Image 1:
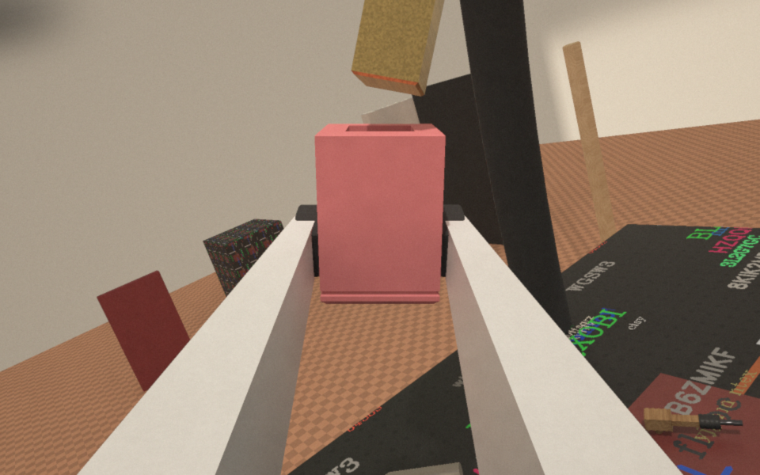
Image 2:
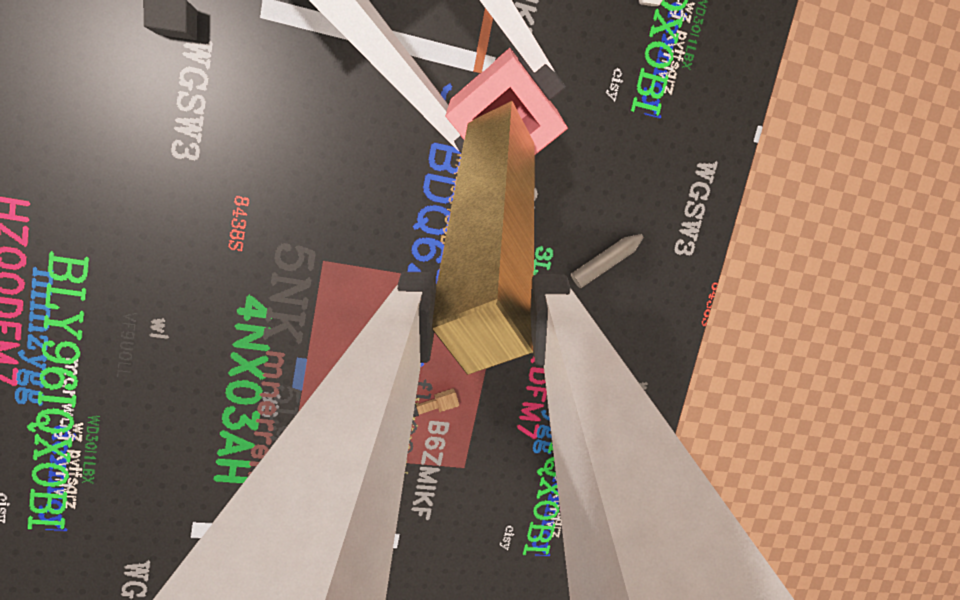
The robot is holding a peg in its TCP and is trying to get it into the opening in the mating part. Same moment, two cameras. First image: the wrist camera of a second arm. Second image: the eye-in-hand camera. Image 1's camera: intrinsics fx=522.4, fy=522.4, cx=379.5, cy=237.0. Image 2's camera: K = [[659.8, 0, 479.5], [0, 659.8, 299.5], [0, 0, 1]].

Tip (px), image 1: [389, 85]
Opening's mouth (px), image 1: [380, 128]
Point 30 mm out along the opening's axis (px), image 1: [380, 2]
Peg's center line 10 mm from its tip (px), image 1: [397, 45]
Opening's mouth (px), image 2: [506, 122]
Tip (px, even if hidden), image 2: [501, 132]
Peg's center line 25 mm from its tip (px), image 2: [497, 168]
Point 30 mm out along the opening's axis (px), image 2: [508, 139]
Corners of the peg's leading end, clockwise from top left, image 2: [470, 123], [511, 102], [531, 141], [492, 160]
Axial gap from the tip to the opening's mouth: 11 mm
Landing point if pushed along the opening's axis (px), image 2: [500, 126]
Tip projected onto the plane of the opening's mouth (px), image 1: [388, 128]
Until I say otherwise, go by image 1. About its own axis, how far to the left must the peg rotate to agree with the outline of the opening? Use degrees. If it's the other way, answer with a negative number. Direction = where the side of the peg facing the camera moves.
-11
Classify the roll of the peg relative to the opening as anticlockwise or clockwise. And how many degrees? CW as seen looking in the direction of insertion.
Clockwise, 11°
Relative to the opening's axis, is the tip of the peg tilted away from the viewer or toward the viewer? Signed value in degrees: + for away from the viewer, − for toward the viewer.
-9
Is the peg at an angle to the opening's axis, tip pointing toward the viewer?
Yes
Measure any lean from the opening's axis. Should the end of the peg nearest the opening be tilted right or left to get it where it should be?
right
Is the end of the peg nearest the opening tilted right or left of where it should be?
left
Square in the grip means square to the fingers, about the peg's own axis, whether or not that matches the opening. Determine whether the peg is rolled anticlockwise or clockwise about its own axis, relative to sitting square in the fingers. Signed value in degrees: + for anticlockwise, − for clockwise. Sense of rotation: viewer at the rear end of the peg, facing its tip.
30
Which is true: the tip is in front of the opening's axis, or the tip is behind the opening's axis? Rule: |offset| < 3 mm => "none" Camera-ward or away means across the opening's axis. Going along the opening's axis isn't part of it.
none
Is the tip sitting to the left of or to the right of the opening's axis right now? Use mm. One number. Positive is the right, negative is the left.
2
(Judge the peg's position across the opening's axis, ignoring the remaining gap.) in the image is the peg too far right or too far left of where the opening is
too far right
